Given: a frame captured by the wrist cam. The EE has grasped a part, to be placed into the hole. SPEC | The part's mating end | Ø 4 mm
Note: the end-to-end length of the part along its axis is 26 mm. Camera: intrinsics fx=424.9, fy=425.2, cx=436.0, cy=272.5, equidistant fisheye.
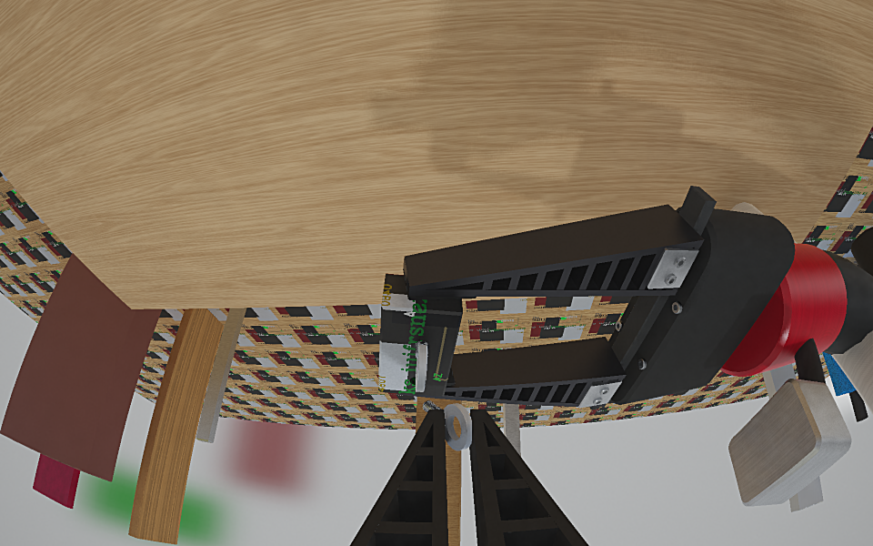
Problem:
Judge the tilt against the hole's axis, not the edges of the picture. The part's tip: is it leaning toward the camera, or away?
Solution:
away
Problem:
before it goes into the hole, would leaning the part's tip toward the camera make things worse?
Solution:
no
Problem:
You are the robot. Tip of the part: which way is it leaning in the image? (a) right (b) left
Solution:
b
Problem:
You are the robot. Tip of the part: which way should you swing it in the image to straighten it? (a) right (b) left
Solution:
a
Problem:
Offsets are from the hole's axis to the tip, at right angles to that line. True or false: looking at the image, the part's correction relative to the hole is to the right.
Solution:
False
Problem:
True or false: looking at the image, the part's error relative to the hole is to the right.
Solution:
True
